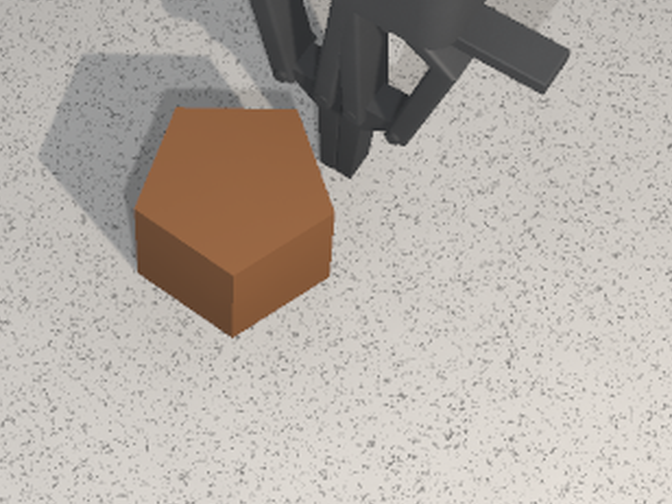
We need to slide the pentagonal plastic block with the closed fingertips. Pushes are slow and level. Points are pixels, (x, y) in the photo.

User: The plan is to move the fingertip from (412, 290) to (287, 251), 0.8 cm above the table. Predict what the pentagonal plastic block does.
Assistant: It slides along with almost no turn.
